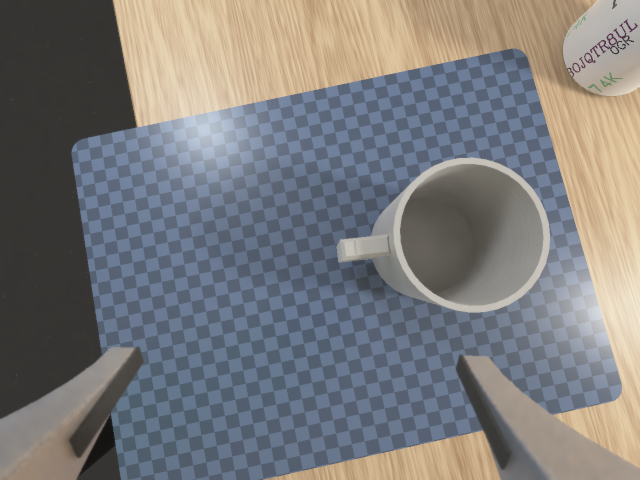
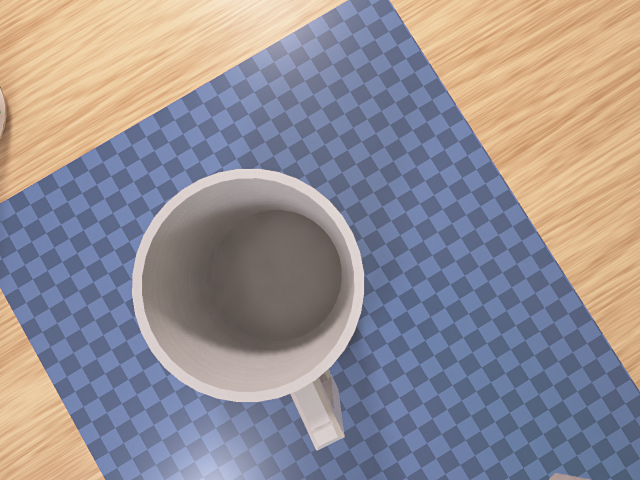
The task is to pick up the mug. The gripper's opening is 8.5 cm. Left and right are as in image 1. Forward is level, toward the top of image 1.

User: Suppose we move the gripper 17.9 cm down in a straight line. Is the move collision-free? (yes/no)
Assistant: no
